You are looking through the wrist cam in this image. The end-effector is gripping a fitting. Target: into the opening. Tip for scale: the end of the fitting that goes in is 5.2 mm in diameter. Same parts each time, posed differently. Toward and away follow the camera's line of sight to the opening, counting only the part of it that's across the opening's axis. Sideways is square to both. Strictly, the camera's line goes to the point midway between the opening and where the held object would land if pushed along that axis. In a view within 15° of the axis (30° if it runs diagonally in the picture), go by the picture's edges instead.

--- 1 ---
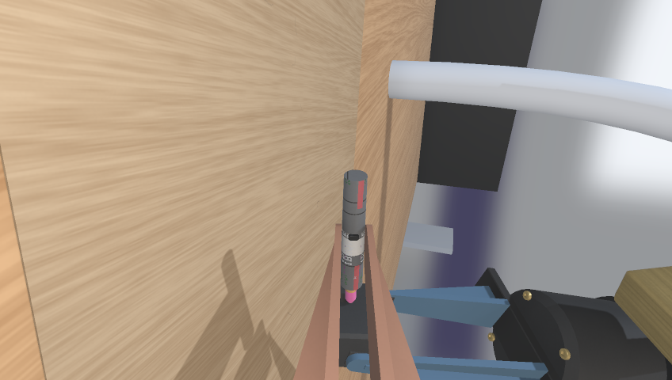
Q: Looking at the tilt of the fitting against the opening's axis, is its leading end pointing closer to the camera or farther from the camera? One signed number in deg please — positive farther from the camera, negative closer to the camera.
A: -1
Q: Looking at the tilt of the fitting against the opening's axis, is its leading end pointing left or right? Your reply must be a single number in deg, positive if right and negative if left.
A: 1
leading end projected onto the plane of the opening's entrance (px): (350, 301)
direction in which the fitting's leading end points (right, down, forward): [-0.01, 0.85, 0.53]

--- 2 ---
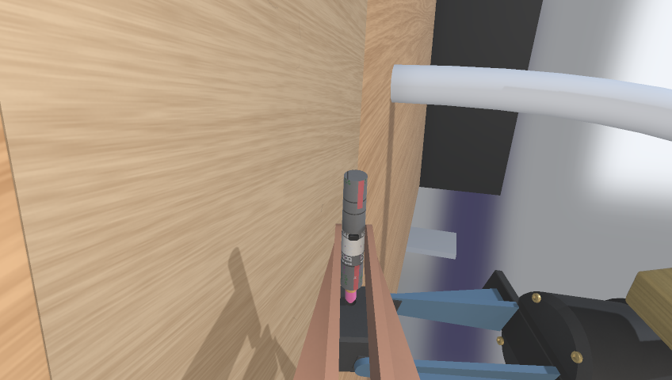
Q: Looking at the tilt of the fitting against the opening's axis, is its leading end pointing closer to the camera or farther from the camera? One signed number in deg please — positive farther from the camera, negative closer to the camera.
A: 0
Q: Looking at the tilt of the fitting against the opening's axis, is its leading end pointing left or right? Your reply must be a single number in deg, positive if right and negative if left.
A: 0
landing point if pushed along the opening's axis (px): (350, 301)
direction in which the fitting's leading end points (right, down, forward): [-0.01, 0.85, 0.53]

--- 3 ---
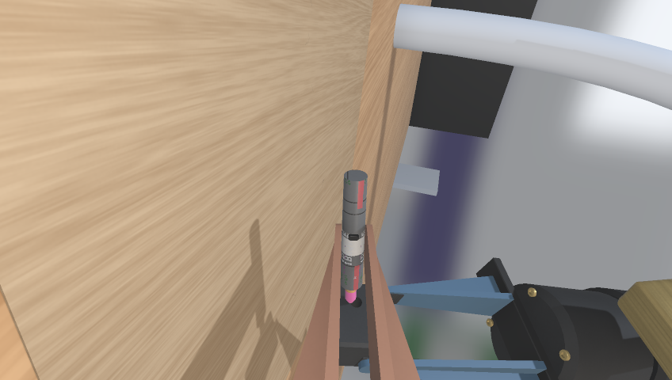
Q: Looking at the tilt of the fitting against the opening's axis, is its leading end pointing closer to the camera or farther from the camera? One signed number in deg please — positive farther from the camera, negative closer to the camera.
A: -11
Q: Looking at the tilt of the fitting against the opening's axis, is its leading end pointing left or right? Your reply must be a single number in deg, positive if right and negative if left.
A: 6
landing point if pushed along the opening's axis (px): (350, 301)
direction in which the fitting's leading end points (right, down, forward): [-0.01, 0.85, 0.53]

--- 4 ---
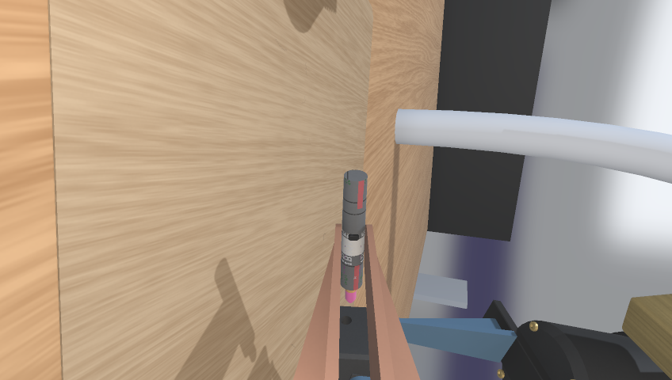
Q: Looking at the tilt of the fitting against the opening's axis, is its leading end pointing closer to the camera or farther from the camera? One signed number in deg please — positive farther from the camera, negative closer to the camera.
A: 7
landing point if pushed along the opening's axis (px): (349, 318)
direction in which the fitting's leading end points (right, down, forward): [-0.01, 0.85, 0.53]

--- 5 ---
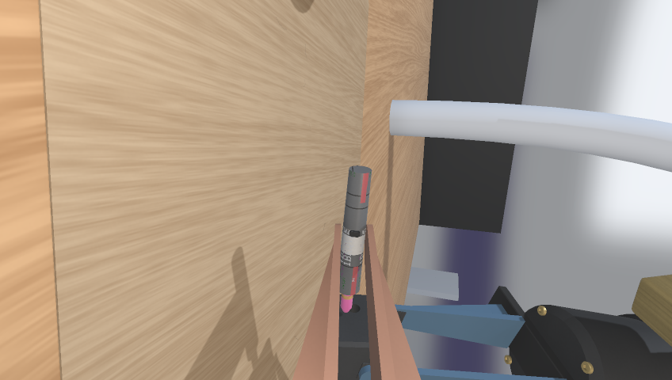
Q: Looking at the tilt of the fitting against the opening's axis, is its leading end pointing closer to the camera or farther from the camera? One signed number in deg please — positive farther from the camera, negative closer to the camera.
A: -3
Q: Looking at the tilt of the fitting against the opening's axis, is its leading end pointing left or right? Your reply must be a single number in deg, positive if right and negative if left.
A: -3
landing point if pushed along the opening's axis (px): (345, 314)
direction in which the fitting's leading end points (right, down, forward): [-0.07, 0.92, 0.38]

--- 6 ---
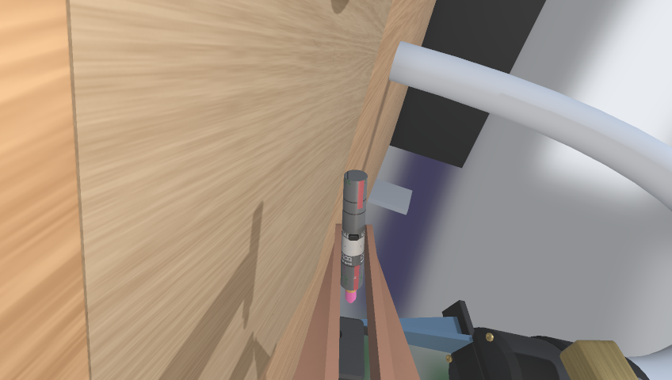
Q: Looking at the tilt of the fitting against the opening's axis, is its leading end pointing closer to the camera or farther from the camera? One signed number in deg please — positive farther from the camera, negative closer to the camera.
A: -5
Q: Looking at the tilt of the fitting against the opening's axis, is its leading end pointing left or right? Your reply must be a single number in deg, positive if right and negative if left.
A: 15
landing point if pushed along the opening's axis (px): (337, 328)
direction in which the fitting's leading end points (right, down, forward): [-0.01, 0.85, 0.53]

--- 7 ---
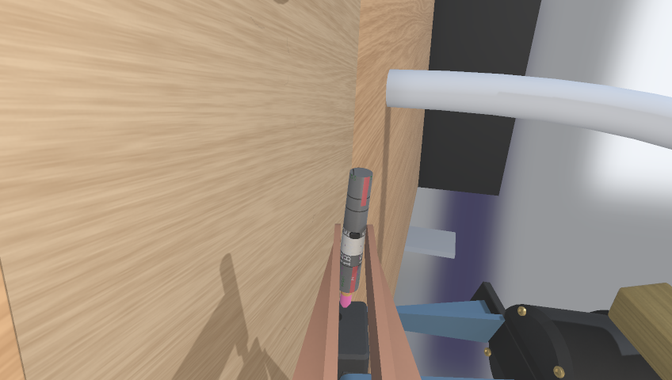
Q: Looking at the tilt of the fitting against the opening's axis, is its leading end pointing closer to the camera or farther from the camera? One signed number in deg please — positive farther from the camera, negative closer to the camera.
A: -5
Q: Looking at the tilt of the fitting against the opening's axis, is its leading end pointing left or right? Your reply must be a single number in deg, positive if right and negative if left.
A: -4
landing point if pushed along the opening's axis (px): (344, 318)
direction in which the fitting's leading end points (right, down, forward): [-0.08, 0.89, 0.46]
